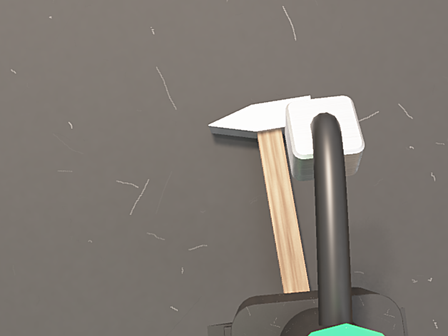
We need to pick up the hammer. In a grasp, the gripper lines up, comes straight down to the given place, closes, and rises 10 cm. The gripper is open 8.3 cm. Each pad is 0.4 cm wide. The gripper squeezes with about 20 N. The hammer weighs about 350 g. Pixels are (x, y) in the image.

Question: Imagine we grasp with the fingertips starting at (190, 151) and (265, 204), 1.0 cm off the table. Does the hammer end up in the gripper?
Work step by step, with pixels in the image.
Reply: Way in: a finger hits the hammer at (269, 203).
Answer: No.
